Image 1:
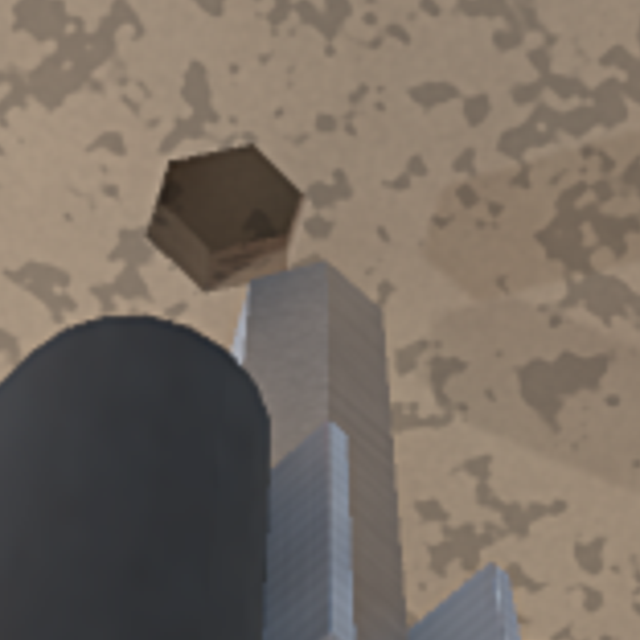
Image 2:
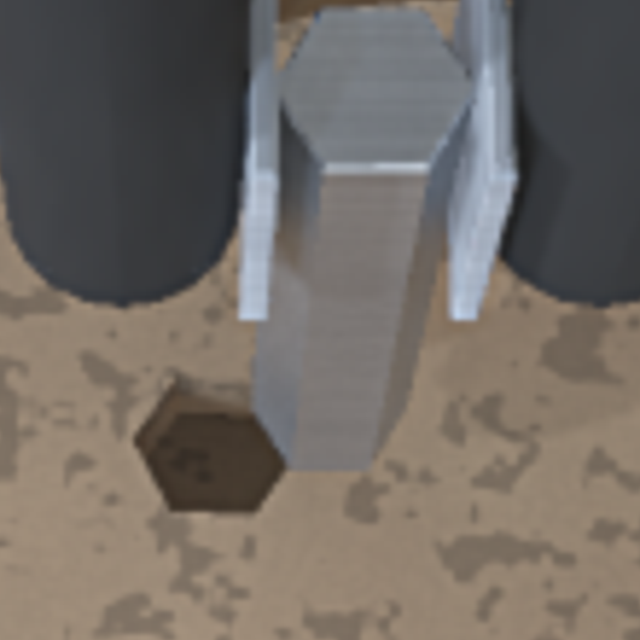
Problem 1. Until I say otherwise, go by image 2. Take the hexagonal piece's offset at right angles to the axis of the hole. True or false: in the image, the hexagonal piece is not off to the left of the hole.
True
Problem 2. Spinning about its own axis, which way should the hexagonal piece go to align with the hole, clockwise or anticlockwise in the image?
It should go clockwise.
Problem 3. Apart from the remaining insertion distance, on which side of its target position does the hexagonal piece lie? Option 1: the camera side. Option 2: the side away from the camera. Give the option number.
2
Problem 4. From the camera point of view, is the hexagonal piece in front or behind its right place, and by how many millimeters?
Behind, 0.9 mm
